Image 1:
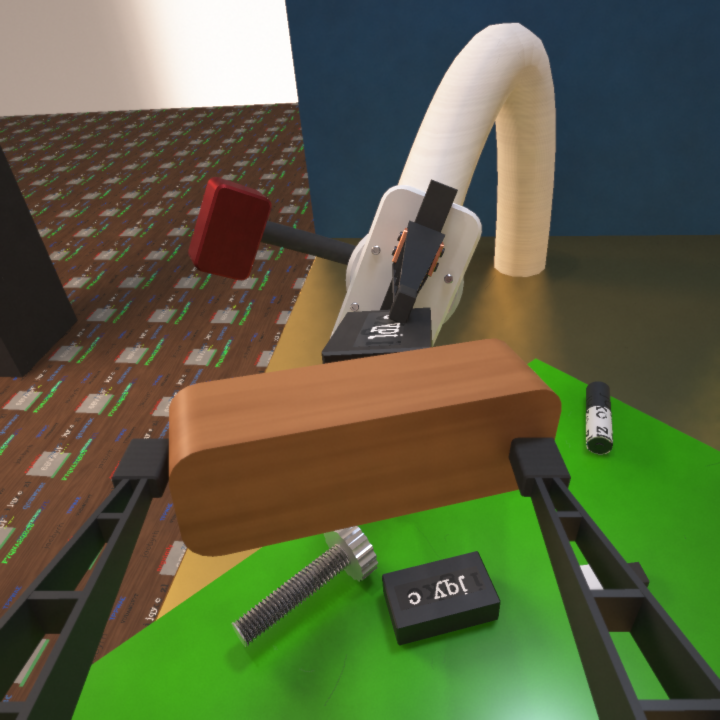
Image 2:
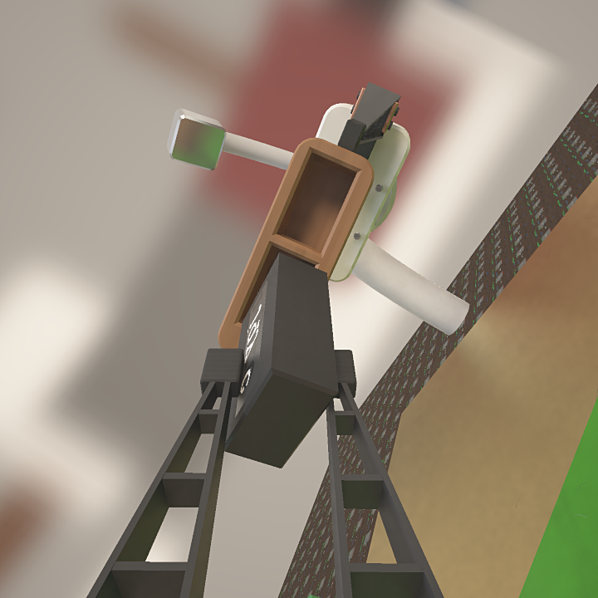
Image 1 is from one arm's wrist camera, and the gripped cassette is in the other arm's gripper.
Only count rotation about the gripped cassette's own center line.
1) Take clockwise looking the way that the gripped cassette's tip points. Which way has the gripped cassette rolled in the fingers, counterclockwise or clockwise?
Clockwise
